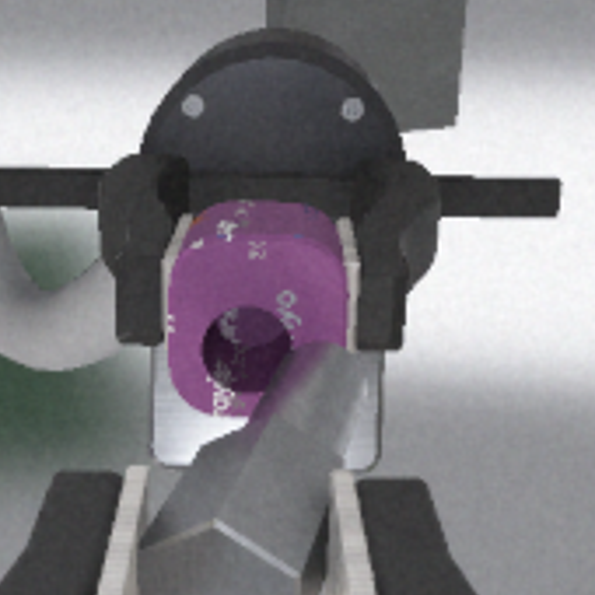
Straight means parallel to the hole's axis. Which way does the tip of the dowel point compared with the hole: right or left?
Right
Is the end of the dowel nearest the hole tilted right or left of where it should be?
right
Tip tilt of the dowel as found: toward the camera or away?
As found, the tip is tilted 2.0° toward the camera.
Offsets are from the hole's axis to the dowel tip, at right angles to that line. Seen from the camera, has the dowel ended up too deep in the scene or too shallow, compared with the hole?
Too deep
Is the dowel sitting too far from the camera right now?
Yes
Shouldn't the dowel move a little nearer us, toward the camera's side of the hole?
Yes
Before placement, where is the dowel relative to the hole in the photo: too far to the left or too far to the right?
It's too far to the right.
